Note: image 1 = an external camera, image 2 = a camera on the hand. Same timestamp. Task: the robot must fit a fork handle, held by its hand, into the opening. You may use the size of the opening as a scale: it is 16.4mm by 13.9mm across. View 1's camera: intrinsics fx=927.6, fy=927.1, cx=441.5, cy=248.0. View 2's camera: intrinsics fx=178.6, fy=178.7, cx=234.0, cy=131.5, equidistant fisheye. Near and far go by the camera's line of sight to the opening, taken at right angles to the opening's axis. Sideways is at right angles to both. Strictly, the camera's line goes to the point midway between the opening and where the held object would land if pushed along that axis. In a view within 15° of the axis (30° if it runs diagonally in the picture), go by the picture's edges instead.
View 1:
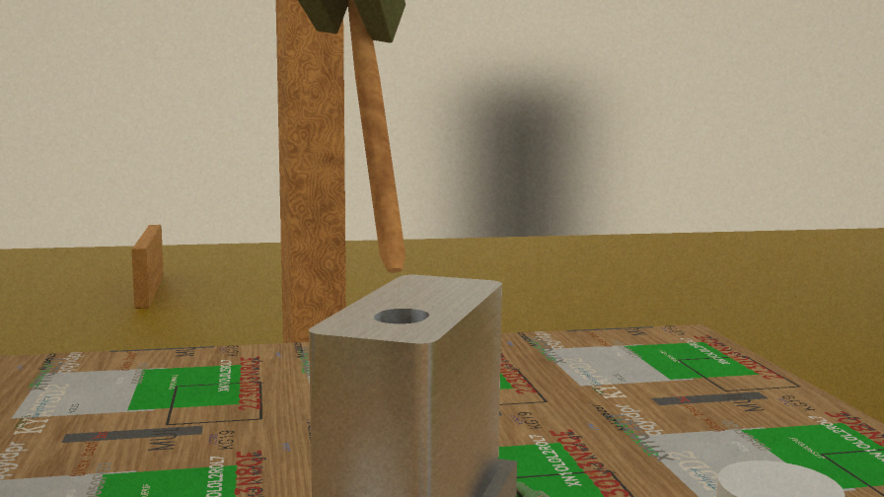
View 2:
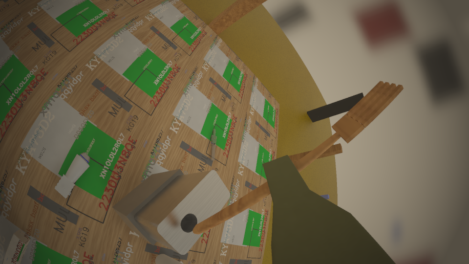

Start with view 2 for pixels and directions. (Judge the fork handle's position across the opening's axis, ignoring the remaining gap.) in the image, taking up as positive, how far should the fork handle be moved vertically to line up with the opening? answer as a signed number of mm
+4.8 mm
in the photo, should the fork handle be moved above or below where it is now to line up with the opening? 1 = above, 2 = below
1
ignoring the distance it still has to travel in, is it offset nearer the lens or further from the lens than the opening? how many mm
nearer the lens, 2.7 mm
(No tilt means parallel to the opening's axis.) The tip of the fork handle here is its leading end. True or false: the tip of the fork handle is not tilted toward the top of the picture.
True
